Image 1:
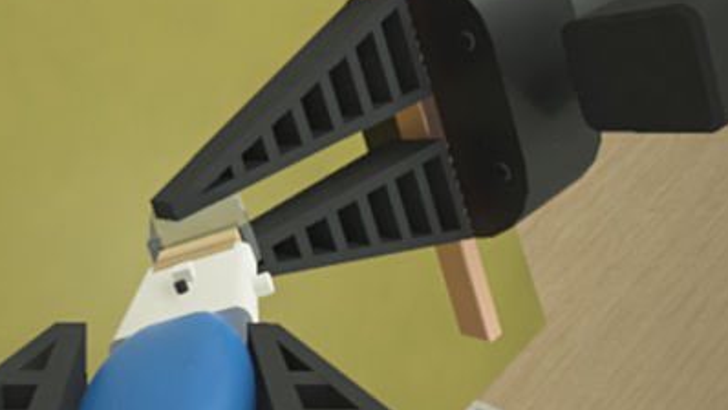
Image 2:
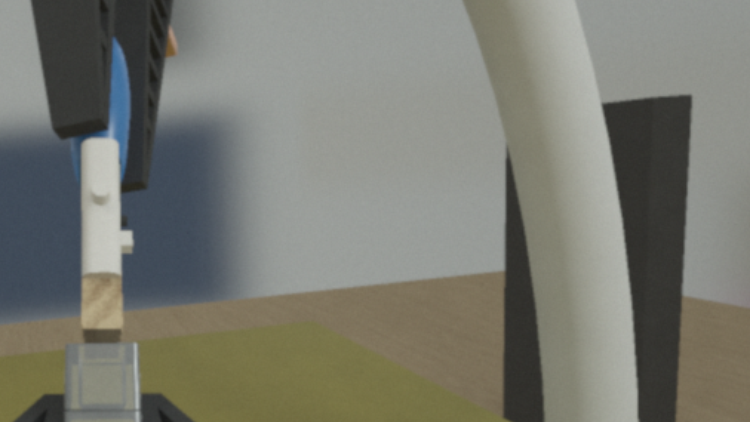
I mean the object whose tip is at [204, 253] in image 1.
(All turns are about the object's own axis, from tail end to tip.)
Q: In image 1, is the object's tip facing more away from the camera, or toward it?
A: Away

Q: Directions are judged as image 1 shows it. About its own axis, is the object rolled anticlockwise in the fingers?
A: Yes
